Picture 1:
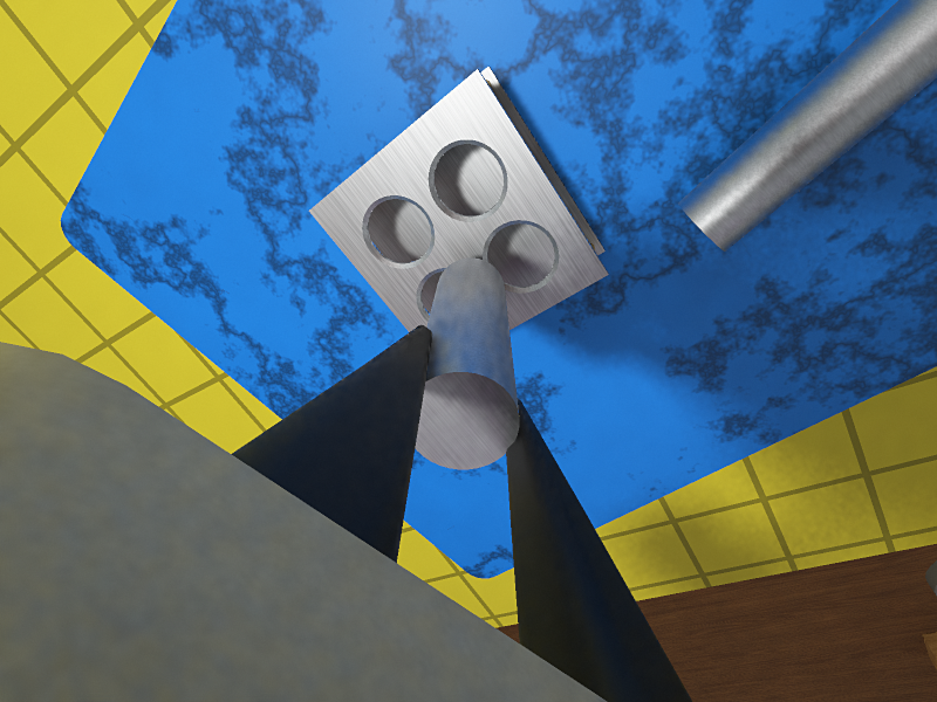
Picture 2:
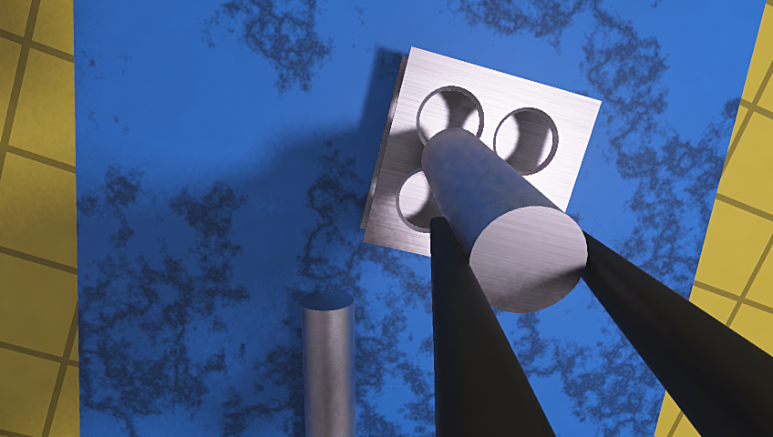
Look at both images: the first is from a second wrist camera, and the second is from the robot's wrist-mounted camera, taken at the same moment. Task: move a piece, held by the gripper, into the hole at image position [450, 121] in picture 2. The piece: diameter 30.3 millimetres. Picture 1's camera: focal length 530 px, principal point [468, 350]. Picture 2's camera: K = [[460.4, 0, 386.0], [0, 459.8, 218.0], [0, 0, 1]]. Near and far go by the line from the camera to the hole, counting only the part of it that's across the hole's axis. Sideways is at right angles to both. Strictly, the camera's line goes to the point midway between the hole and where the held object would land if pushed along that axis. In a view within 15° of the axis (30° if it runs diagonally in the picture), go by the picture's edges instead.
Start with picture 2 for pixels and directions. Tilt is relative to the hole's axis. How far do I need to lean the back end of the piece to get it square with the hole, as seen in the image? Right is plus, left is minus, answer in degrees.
3°
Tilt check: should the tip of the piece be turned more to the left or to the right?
left
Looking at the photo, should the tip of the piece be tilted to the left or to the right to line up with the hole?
To the left.
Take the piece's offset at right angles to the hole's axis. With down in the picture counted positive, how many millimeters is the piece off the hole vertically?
17.5 mm
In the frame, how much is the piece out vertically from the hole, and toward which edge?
17.5 mm, toward the bottom edge
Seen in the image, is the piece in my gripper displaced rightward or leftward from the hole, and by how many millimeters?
Leftward, 1.6 mm
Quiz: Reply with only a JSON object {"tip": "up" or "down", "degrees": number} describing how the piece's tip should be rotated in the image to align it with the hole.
{"tip": "down", "degrees": 9}
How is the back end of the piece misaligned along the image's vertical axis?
Tilted down
